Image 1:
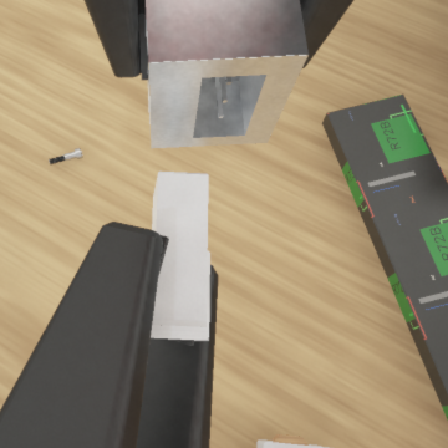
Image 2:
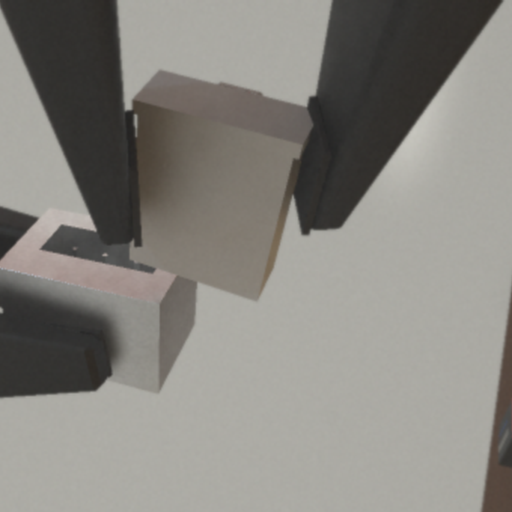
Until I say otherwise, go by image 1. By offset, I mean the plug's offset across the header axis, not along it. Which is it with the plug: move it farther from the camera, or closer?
Move it closer to the camera, 19.0 mm.

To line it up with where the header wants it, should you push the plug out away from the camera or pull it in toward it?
Pull in

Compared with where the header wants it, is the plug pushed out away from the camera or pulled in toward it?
Pushed out

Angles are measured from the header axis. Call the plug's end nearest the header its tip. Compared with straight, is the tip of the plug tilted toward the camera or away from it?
The tip is tilted 5° toward the camera.

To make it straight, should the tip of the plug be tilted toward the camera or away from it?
The tip should be tilted 5° away from the camera.

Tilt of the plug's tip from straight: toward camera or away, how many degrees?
Toward, 5°

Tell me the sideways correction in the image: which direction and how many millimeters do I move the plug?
Right, 9.1 mm

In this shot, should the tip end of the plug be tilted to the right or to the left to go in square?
It should be tilted to the left.
